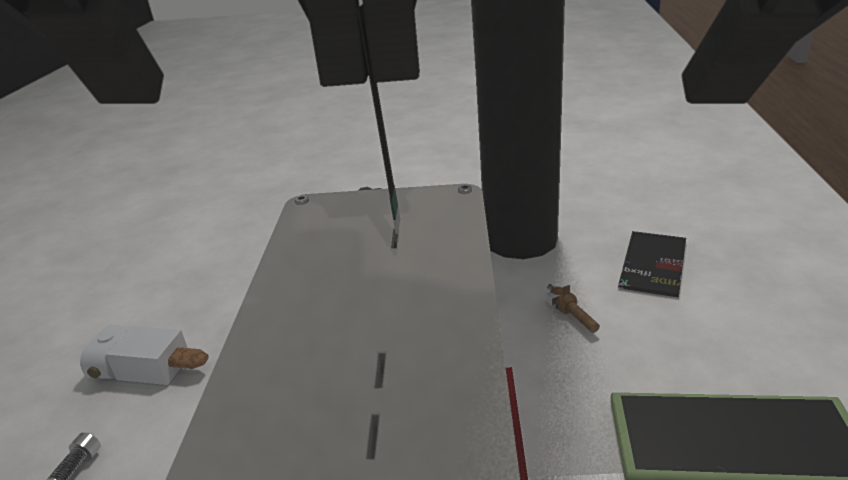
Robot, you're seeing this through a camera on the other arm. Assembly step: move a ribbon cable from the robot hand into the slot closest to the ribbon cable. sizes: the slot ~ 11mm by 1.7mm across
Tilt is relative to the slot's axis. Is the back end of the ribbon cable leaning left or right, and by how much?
Left, 3°
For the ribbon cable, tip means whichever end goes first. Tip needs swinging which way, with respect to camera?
Away from the camera.
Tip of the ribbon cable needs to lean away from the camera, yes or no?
Yes
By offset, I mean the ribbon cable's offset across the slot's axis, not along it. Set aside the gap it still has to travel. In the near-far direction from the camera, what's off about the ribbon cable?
It's too near the camera.
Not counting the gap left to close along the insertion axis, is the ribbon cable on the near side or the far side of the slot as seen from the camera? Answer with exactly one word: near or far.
near
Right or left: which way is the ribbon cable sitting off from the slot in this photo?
right
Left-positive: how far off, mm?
-1.3 mm
